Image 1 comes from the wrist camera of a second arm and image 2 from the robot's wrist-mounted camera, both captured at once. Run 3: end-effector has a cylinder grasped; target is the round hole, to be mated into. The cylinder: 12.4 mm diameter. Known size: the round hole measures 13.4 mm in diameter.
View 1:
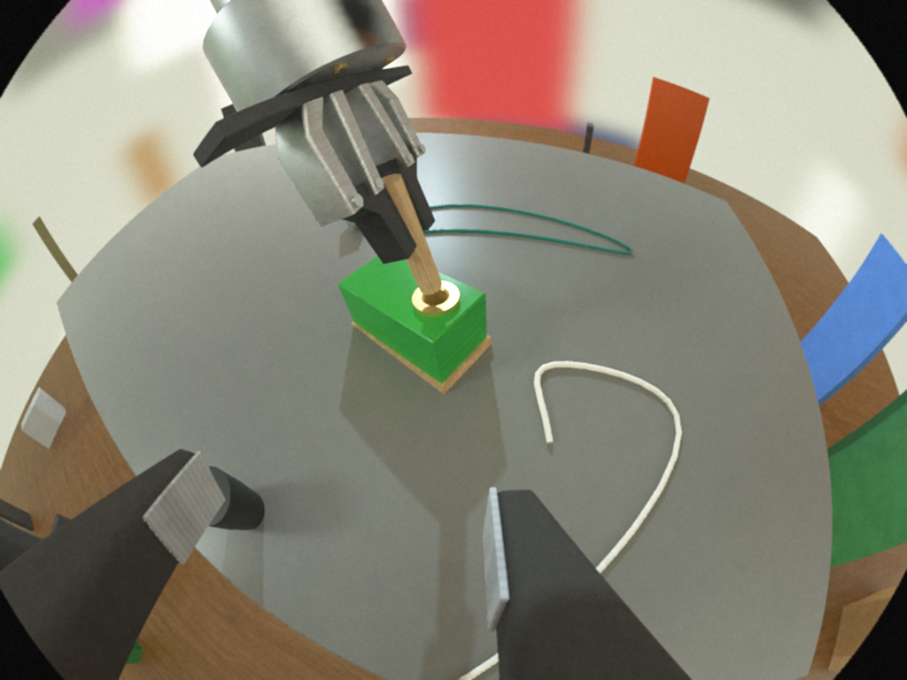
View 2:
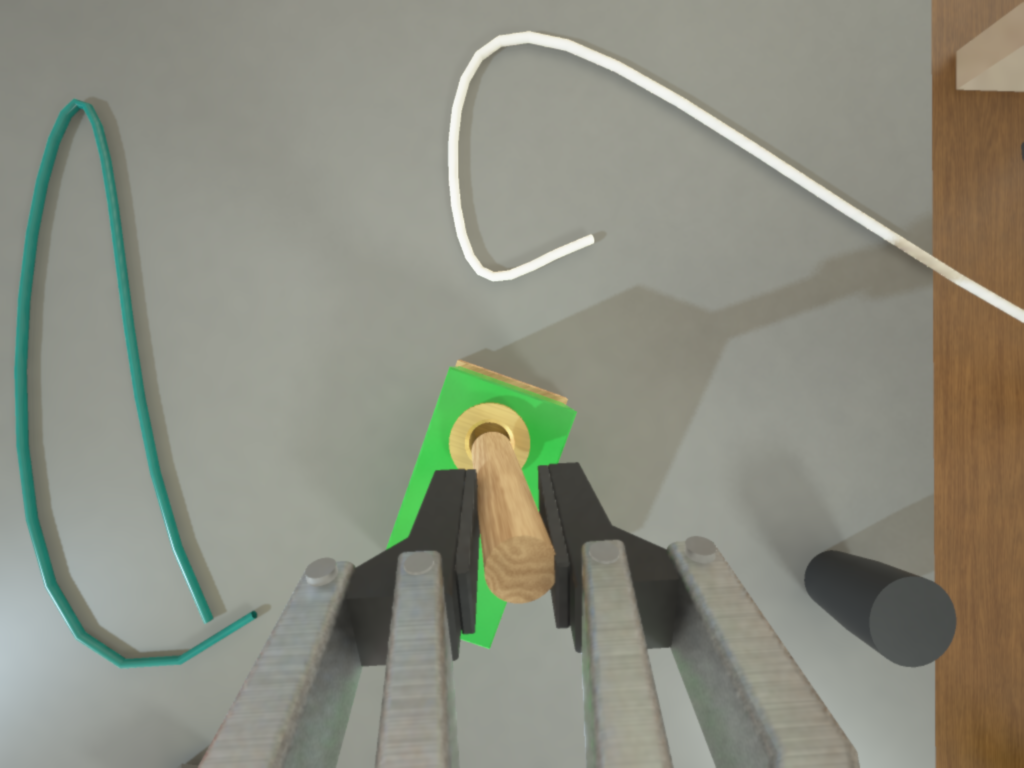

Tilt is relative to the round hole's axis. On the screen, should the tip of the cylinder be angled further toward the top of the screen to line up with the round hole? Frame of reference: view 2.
No

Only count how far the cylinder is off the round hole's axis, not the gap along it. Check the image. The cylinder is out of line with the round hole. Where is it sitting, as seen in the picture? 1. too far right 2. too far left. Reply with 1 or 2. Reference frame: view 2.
1

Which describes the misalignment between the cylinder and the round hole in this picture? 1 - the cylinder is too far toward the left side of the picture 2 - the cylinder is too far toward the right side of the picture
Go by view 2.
2

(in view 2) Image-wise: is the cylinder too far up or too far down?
Too far down

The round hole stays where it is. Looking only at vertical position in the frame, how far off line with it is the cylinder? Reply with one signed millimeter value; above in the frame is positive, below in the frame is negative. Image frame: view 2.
-1.1 mm

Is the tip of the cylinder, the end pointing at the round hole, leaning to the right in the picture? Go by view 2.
No

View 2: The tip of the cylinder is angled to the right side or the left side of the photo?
It is angled to the left side.

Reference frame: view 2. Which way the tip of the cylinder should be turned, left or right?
It should be turned to the right.
